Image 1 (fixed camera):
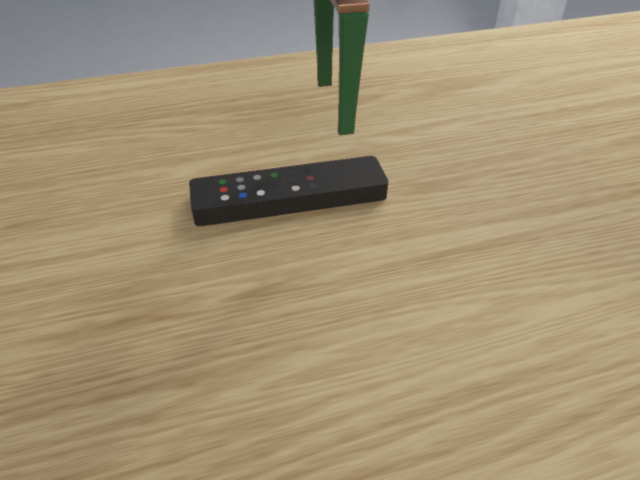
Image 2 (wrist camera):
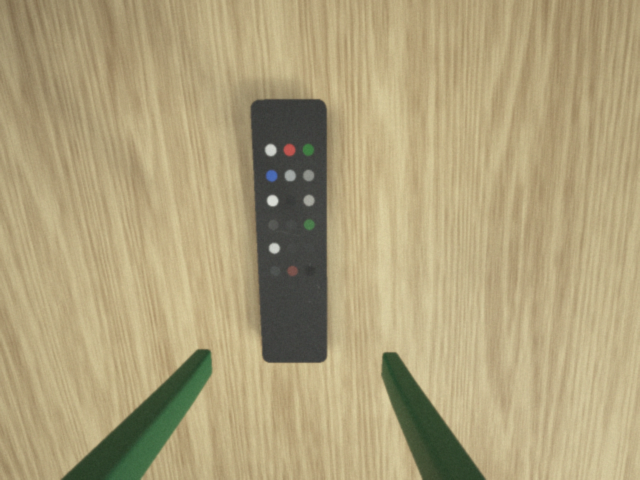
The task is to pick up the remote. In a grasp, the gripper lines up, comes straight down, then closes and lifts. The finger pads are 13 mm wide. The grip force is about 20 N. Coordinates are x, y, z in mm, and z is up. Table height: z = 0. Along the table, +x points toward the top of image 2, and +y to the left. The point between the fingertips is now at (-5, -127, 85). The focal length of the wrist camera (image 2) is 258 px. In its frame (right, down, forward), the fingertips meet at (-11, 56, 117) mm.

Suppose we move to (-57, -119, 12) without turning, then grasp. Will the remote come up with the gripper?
No
